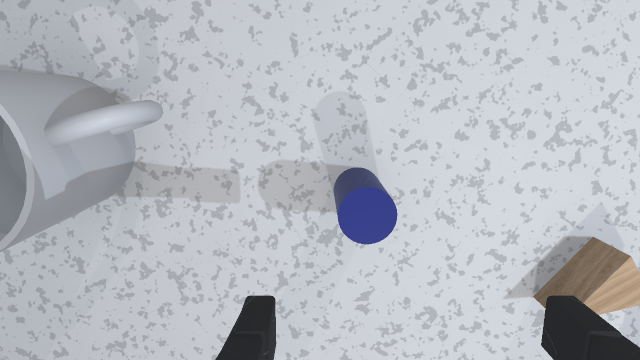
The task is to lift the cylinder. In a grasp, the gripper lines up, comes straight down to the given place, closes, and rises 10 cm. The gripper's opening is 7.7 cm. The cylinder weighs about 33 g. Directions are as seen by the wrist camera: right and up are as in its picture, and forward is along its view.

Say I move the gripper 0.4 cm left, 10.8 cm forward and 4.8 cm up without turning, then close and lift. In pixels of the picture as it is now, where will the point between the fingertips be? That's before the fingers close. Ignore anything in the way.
[360, 167]

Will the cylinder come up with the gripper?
No.
